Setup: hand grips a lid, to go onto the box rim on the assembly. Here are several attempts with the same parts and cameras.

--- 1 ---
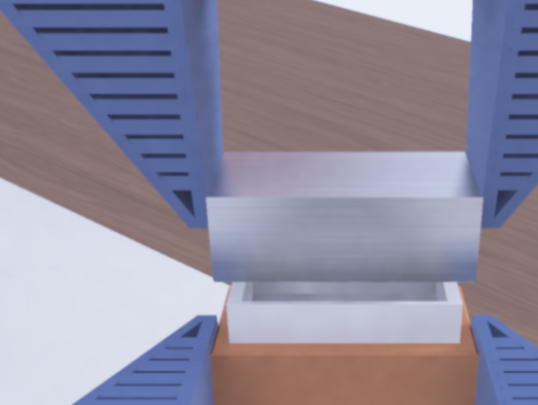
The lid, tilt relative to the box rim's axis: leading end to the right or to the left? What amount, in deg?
0 degrees
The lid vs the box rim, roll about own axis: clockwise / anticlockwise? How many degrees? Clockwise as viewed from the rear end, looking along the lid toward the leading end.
0 degrees
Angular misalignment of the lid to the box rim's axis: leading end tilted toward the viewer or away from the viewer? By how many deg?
0 degrees
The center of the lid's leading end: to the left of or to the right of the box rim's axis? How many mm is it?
0.0 mm
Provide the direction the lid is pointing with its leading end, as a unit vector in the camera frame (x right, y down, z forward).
[0.00, 0.91, 0.42]

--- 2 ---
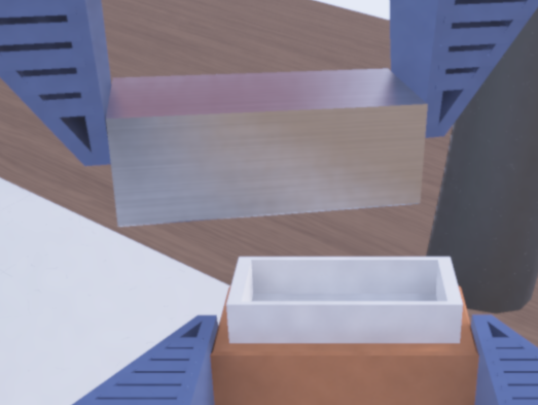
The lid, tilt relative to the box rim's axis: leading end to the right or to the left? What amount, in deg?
2 degrees left
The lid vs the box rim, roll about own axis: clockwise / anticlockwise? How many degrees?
13 degrees anticlockwise
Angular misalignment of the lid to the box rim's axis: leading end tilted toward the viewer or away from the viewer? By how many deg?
0 degrees
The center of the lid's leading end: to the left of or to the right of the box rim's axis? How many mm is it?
14.6 mm left
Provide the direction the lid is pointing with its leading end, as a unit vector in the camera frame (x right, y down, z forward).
[-0.03, 0.91, 0.42]

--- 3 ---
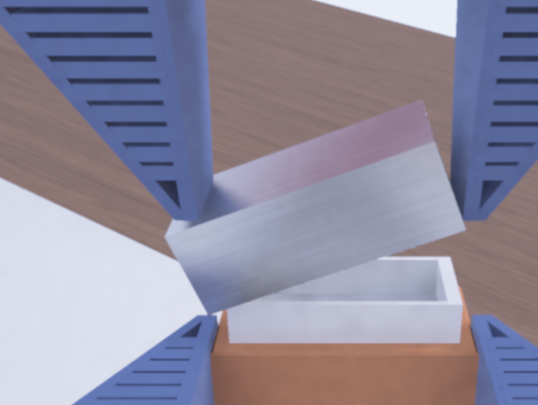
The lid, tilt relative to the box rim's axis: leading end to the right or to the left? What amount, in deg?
21 degrees right
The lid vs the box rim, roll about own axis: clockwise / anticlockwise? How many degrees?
0 degrees
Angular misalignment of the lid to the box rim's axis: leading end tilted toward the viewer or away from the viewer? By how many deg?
1 degree away
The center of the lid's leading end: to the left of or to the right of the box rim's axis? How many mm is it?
2.0 mm left
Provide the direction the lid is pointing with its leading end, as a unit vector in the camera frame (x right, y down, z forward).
[0.36, 0.84, 0.41]

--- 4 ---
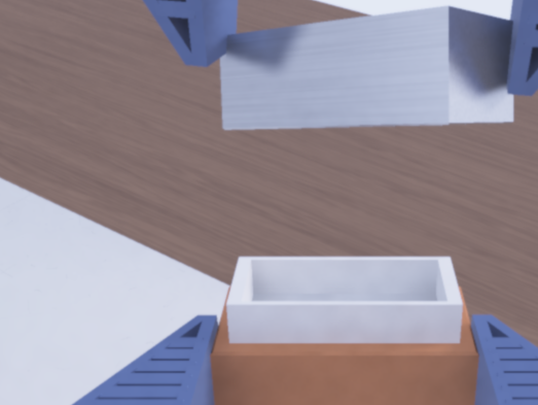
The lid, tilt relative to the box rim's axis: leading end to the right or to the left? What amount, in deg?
1 degree right
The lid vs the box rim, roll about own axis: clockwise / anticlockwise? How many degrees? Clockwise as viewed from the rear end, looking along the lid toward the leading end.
37 degrees clockwise
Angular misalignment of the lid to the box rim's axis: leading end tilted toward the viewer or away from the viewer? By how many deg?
19 degrees toward
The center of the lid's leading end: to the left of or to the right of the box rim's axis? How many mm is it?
3.2 mm right
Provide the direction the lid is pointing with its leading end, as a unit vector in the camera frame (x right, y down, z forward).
[0.02, 0.99, 0.11]
